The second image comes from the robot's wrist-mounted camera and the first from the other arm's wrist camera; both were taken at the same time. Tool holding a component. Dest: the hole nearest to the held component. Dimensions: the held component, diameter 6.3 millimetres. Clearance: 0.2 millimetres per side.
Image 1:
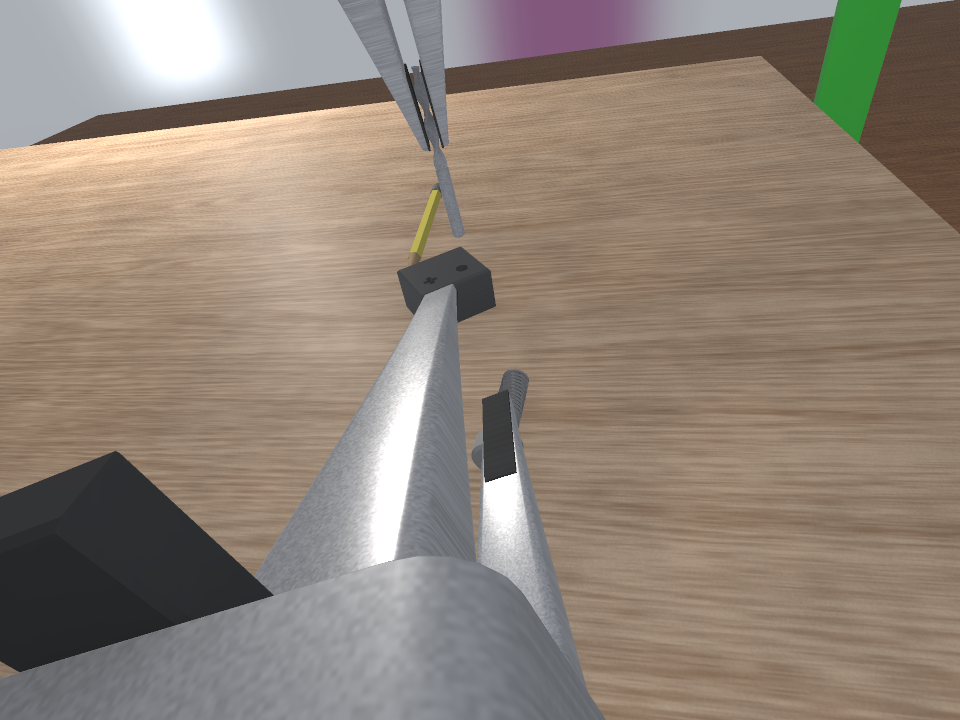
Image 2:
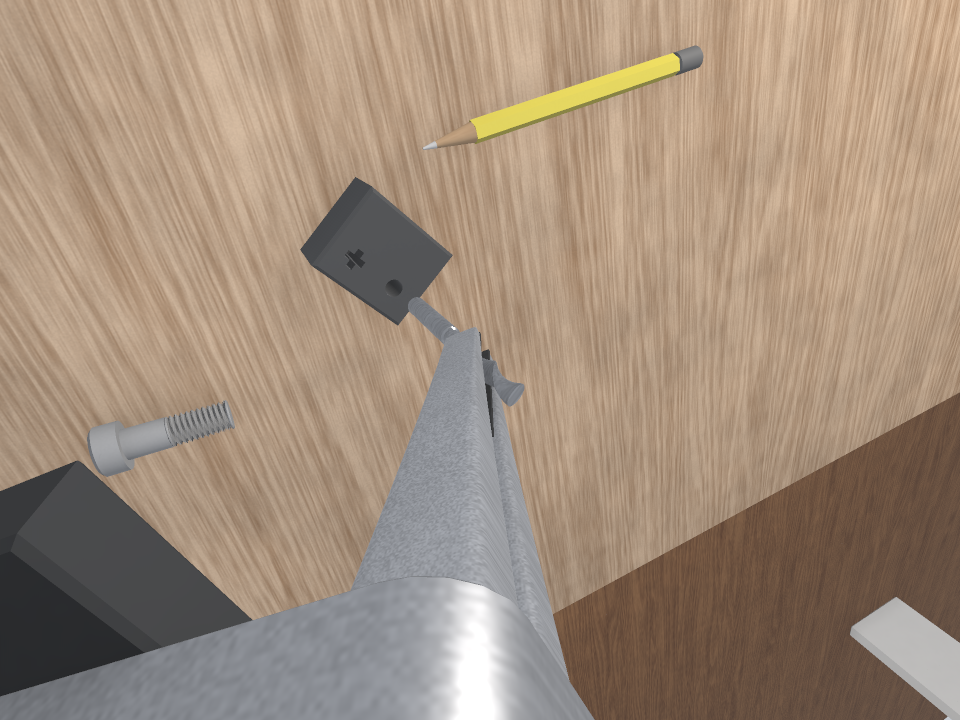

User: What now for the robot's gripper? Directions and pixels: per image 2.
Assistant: Swing the component's tail end 3 degrees toward the bottom of the picture, pivoting on its leading end. Shift the component 2.3 mm to the left and 1.0 mm toward the top of the picture. Then guide it straight in.
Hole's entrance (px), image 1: (461, 268)
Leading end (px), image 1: (459, 235)
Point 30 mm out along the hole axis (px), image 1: (451, 215)
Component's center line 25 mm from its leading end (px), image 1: (447, 188)
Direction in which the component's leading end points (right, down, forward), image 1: [0.21, 0.74, 0.63]
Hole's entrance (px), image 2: (393, 288)
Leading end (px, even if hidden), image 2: (415, 305)
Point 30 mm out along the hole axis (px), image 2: (421, 315)
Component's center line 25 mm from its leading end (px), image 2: (439, 326)
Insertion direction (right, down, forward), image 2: [-0.42, -0.40, 0.82]
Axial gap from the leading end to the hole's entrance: 18.0 mm
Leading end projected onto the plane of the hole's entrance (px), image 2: (400, 290)
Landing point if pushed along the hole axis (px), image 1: (465, 265)
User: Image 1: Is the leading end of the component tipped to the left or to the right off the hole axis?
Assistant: Right
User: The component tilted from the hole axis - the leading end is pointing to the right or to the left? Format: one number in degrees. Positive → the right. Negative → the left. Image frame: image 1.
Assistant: +4
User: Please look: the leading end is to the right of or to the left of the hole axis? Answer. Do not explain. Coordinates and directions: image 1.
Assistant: Right
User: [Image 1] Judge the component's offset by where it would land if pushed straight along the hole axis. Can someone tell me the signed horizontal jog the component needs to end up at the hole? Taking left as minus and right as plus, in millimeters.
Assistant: -1.9 mm
